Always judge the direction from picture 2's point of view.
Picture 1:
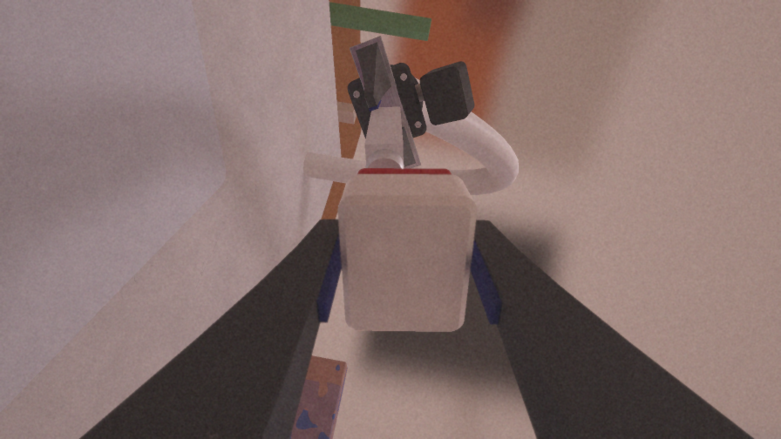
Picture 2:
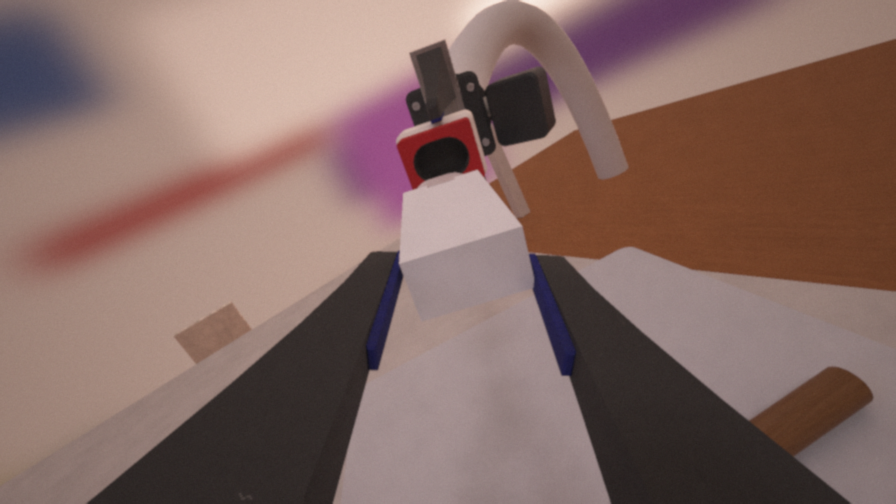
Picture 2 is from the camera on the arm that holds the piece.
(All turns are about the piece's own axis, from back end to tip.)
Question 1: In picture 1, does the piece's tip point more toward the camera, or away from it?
toward
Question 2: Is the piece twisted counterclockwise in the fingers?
yes
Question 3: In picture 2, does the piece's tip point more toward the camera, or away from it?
away
